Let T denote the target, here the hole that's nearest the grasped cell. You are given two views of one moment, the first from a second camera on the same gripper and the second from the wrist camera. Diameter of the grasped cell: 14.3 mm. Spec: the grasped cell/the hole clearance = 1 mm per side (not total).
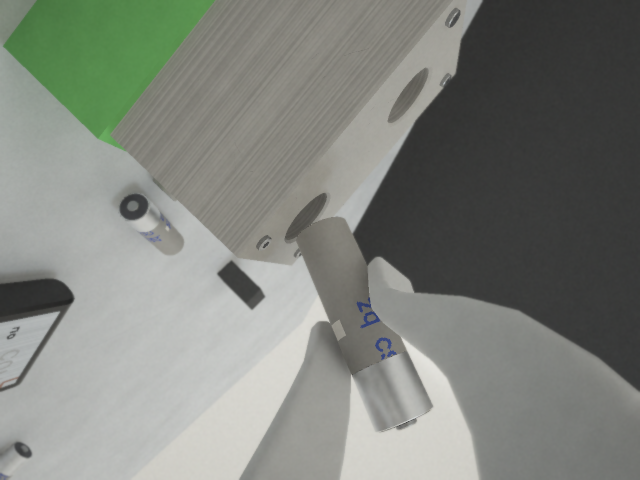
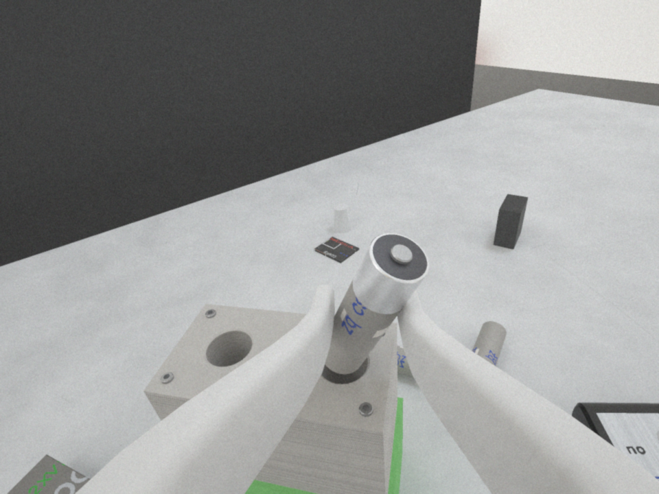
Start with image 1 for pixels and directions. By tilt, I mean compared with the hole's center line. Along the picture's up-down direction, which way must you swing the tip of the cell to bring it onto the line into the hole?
Downward

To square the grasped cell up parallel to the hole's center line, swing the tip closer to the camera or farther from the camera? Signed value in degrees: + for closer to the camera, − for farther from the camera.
9

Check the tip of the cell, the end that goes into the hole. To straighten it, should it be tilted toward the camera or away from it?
Toward the camera

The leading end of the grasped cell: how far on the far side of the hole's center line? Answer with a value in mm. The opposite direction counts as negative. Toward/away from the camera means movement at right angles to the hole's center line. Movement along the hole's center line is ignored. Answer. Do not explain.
-0.7
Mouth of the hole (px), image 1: (308, 218)
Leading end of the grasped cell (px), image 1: (320, 230)
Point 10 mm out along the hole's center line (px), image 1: (335, 242)
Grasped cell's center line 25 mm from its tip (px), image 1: (359, 317)
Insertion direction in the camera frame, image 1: [-0.73, -0.64, 0.24]
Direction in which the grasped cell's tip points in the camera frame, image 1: [-0.38, -0.86, 0.35]
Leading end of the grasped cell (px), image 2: (341, 352)
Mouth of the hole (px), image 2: (342, 361)
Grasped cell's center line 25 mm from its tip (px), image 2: (365, 312)
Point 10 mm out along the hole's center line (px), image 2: (340, 340)
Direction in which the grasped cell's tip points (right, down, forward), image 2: [-0.24, 0.64, 0.73]
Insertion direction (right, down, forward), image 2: [0.10, 0.83, 0.55]
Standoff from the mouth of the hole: 5.0 mm
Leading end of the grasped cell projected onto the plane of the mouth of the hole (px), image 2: (342, 362)
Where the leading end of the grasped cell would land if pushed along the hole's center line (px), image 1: (307, 218)
